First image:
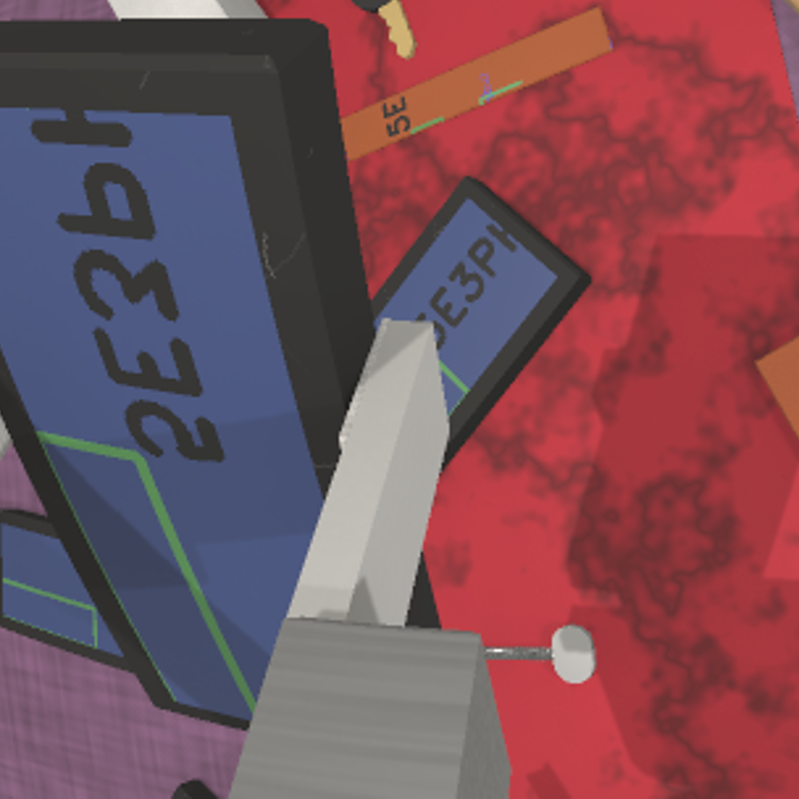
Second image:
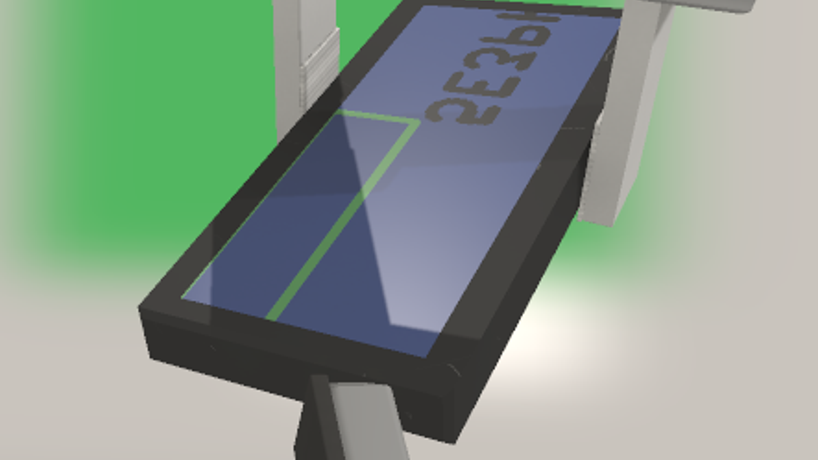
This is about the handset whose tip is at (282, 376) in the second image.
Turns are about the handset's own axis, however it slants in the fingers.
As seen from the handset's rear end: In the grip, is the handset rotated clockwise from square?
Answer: yes
